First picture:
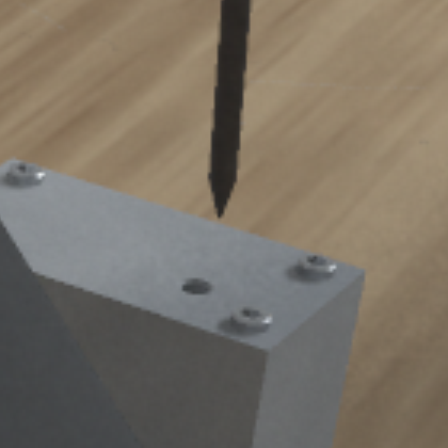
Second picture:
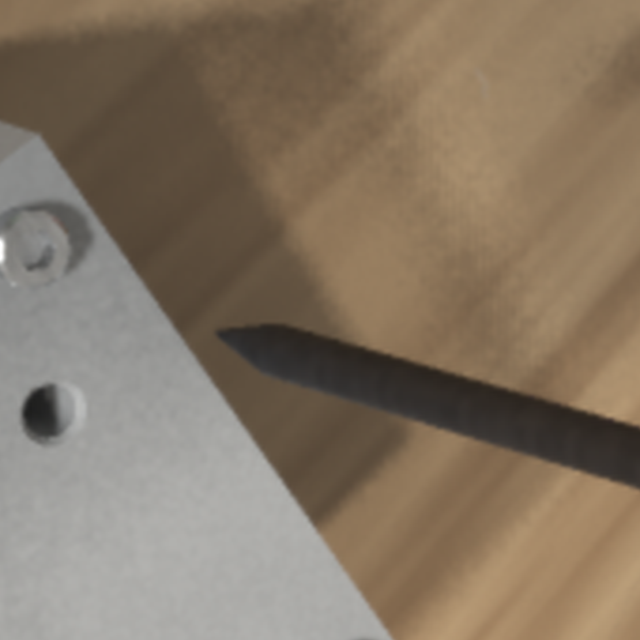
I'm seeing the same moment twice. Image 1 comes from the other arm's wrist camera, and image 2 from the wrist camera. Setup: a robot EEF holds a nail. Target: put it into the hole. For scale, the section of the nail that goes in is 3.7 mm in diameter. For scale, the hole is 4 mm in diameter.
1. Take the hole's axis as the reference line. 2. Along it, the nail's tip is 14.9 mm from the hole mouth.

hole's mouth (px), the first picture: (195, 286)
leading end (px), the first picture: (219, 217)
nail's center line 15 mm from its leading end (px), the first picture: (227, 112)
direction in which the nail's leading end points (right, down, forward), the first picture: [0.01, 0.78, 0.63]
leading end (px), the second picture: (218, 333)
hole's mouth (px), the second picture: (53, 412)
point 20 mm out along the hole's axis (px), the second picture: (217, 488)
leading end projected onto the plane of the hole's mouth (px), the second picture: (96, 285)
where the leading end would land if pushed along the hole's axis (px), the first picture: (204, 318)
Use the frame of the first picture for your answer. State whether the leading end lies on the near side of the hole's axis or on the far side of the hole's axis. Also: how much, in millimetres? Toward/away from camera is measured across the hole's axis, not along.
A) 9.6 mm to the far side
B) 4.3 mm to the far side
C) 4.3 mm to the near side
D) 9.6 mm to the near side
D
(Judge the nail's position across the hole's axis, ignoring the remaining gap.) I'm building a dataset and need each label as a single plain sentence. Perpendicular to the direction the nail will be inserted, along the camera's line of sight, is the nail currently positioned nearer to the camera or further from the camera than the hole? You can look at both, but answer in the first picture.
It is positioned nearer to the camera.
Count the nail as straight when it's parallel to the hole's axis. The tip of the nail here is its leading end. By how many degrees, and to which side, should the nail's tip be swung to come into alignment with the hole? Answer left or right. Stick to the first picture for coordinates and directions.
3.9 degrees, left
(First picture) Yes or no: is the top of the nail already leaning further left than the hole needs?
yes
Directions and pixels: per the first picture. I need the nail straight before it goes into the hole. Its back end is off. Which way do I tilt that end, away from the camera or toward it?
Away from the camera.
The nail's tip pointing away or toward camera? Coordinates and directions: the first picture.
away
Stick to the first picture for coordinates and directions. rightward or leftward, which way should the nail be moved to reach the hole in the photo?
leftward
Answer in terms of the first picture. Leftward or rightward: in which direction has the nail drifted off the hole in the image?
Rightward
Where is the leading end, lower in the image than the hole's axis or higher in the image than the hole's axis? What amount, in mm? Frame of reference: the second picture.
higher, 9.8 mm
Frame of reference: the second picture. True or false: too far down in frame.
False
